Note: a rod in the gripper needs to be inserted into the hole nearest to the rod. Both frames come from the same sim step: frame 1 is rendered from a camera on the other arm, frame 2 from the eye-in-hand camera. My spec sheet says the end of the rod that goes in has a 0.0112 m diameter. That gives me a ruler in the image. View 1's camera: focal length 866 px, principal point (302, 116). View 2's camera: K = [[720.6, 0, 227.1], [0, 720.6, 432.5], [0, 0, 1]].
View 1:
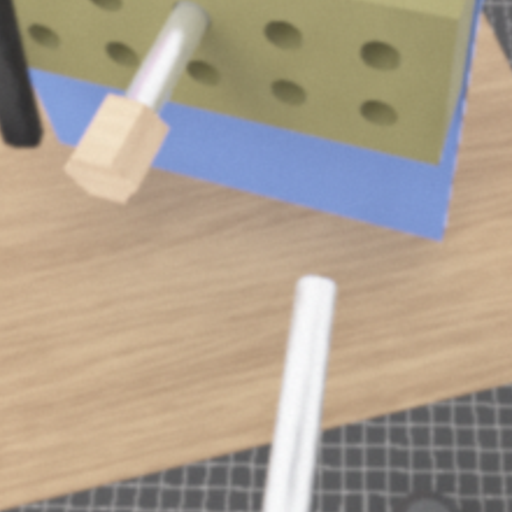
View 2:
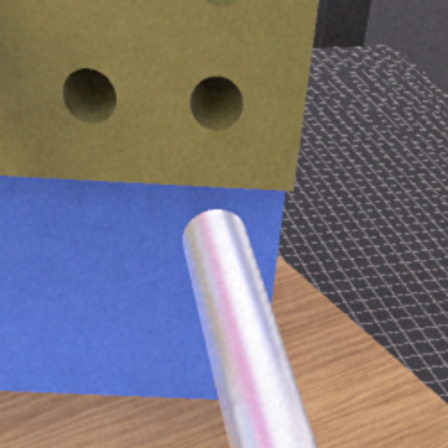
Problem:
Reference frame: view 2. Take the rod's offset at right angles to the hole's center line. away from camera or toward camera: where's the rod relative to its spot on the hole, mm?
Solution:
toward camera, 2.4 mm
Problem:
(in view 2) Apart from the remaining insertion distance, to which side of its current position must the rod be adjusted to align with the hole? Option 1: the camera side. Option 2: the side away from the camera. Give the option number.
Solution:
2
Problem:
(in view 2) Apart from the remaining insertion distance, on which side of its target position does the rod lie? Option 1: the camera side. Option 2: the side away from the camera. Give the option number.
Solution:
1
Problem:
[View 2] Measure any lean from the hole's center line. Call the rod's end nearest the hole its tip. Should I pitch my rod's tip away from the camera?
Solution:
Yes.
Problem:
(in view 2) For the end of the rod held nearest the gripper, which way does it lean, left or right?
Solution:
right
